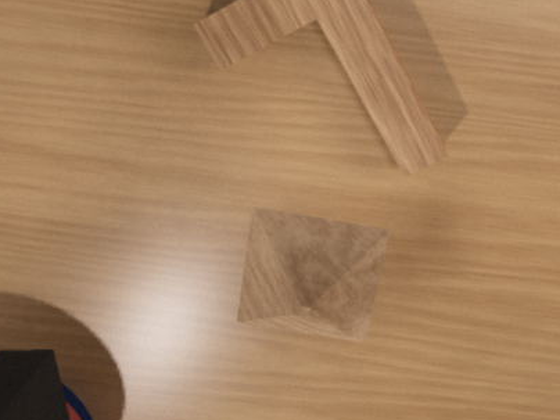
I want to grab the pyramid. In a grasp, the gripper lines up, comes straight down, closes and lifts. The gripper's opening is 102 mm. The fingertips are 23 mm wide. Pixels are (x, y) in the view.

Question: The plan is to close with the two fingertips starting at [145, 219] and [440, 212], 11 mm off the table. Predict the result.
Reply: The fingers miss it, and close on air.
